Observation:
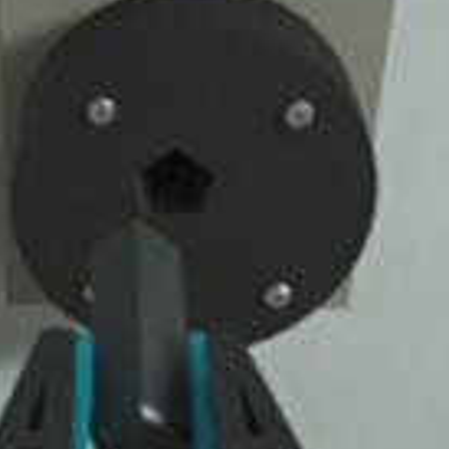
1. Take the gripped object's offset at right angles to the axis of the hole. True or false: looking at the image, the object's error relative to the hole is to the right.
False
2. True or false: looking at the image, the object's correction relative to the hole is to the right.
True
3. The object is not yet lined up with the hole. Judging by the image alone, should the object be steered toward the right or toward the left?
Toward the right
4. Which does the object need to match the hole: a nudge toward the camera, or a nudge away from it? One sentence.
It needs a nudge away from the camera.
